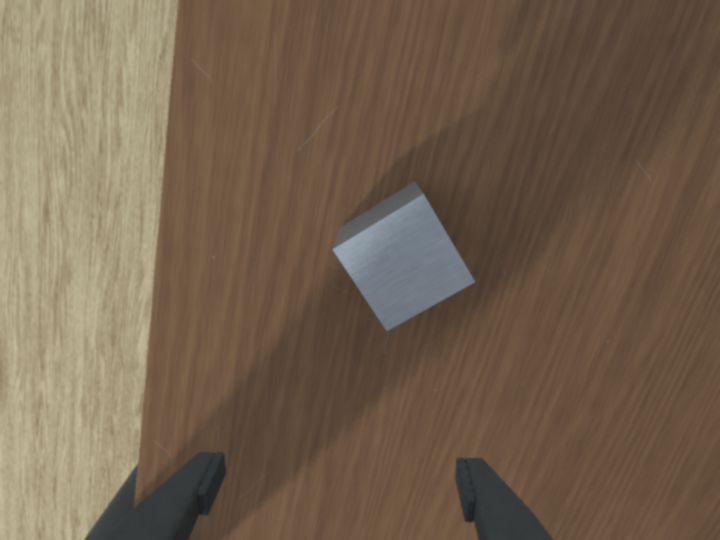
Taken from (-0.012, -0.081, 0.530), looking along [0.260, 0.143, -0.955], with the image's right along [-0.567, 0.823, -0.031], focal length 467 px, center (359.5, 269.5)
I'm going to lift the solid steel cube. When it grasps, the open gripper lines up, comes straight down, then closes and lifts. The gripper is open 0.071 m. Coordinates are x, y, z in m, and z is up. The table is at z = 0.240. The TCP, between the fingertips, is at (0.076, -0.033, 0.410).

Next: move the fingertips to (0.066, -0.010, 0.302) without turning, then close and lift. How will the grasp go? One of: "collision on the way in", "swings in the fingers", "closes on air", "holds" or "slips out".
closes on air

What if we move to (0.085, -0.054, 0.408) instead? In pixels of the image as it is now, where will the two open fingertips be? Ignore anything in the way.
(152, 445) and (379, 449)

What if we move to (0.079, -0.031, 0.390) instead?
(240, 432) and (442, 436)

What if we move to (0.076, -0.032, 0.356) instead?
(265, 374) and (434, 377)

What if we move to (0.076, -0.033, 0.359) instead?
(263, 378) and (435, 381)
